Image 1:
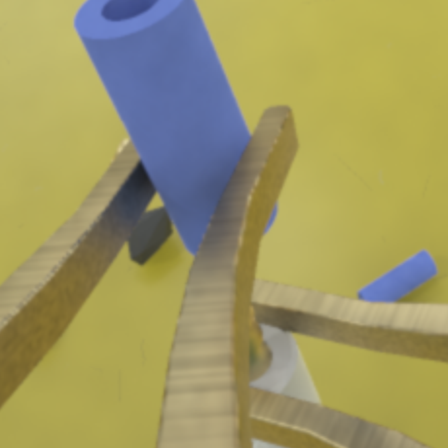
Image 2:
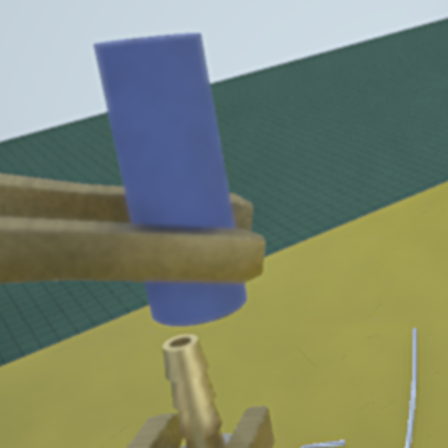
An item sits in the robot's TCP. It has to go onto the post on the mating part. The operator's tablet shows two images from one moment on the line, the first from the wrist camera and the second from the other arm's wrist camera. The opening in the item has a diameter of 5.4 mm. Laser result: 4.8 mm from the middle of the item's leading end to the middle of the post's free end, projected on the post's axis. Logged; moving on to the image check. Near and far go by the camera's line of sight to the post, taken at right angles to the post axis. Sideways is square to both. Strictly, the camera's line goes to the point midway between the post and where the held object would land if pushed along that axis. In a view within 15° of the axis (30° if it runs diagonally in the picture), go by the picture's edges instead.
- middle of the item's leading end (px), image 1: (231, 220)
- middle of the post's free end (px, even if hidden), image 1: (211, 277)
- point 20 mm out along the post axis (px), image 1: (149, 146)
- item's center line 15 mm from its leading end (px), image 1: (184, 117)
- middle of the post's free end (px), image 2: (180, 342)
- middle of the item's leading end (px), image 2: (200, 307)
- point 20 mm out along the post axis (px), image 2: (139, 175)
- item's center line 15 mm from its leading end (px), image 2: (174, 176)
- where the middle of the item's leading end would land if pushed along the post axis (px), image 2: (209, 346)
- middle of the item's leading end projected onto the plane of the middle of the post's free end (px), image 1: (243, 249)
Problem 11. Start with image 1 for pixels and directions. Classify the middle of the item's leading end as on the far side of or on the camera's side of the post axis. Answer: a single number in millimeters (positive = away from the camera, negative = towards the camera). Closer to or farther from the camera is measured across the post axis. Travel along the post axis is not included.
1
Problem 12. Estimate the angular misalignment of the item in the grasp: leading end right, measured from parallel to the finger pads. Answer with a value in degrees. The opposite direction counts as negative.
3
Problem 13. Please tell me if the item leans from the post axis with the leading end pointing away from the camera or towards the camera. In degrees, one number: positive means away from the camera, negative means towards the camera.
-3
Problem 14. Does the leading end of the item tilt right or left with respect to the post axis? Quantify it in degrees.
1° right
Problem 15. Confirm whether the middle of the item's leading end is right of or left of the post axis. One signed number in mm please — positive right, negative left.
4
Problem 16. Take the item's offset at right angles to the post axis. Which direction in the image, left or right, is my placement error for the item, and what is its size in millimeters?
Right, 4 mm
